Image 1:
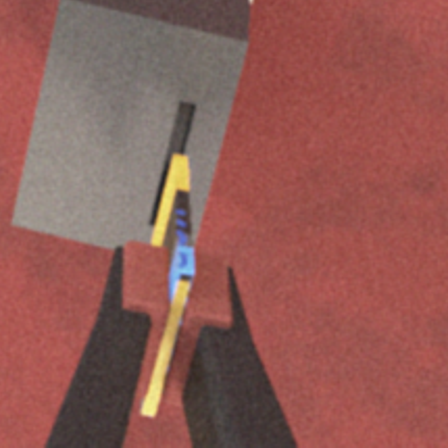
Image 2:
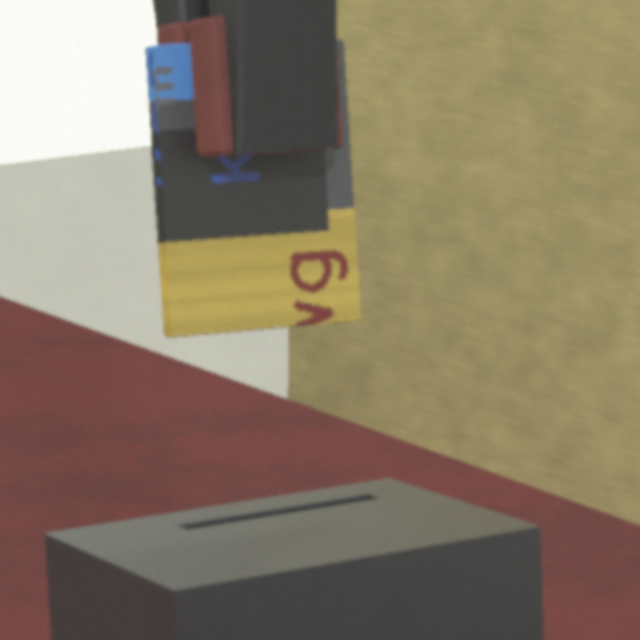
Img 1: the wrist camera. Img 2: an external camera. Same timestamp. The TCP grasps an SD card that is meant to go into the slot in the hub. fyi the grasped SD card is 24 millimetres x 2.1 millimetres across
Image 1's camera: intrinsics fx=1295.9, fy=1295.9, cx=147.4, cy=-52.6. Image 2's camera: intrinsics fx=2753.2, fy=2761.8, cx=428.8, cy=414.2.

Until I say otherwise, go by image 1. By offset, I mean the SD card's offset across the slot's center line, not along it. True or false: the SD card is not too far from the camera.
True
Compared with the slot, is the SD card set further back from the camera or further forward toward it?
Further forward
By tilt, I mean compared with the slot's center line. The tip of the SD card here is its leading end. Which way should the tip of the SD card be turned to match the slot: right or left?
Right
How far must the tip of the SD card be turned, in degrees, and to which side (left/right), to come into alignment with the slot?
5 degrees, right
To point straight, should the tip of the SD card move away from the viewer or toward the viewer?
away
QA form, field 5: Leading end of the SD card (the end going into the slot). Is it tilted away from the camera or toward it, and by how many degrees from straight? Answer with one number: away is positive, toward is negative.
-2°
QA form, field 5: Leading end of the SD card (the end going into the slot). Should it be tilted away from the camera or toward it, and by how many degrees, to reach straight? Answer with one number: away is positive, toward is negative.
2°
